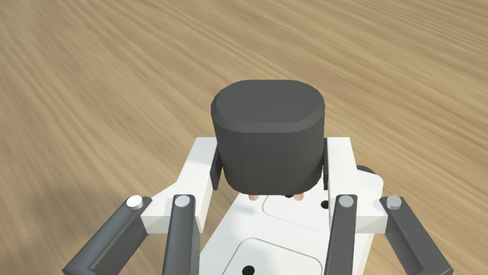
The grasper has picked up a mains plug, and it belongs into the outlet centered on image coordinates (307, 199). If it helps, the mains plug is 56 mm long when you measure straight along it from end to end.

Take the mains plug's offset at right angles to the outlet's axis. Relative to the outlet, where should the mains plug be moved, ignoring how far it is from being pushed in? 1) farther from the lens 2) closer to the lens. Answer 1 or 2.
1

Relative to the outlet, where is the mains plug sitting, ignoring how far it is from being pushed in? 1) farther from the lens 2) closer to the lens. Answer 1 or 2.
2

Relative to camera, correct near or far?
Far

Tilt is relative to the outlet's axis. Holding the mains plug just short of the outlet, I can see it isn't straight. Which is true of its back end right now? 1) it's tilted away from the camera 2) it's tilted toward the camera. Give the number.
2

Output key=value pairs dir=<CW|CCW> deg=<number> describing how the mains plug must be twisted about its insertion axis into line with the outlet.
dir=CW deg=20

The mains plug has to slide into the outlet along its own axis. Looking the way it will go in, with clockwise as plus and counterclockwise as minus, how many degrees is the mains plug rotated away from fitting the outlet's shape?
-20°

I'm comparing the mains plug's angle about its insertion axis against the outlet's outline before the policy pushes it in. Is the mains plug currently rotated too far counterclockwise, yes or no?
Yes.

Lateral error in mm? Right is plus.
-13.9 mm

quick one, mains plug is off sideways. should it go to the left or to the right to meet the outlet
to the right

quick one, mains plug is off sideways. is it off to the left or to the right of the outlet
to the left
